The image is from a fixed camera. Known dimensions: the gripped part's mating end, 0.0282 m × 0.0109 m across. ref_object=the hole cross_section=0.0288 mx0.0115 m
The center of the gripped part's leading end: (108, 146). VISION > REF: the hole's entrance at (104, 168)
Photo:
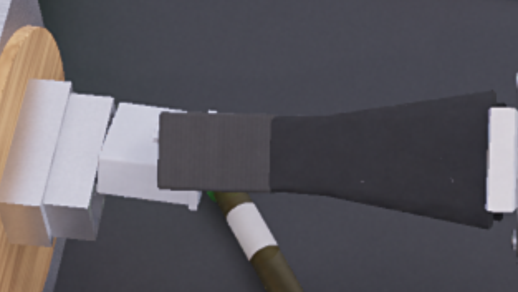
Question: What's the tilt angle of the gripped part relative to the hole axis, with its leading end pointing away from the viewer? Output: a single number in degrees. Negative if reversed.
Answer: -3

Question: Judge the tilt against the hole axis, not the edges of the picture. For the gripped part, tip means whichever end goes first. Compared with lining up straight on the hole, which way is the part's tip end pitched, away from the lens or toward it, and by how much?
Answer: Toward the lens, 3°

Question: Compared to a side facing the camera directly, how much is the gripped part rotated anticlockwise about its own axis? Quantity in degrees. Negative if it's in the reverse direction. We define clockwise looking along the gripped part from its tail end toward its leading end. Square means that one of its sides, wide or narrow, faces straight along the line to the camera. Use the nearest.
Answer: +32

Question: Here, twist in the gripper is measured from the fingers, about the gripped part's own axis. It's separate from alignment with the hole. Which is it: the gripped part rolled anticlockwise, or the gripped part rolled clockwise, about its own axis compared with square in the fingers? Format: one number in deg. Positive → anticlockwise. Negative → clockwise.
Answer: +30

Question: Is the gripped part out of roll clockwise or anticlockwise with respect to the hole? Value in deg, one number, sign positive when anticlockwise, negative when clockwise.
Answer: -26

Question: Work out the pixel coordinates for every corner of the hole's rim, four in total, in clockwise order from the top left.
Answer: (112, 109), (117, 135), (96, 229), (90, 205)

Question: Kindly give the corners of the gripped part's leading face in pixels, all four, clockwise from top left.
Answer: (120, 100), (118, 137), (96, 194), (98, 156)

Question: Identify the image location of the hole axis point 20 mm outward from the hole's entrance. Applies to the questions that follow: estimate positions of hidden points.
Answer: (182, 176)

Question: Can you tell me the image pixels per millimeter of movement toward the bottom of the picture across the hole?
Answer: 4.0

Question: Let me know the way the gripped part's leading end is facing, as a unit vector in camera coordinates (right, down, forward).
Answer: [-0.99, -0.13, -0.02]

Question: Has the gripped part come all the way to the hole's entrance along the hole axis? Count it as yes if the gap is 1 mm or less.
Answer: Yes

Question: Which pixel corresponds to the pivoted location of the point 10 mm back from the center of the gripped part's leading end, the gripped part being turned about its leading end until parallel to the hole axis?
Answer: (147, 150)

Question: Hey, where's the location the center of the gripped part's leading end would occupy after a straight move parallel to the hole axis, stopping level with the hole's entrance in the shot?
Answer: (105, 146)

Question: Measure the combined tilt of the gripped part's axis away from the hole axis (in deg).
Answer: 3
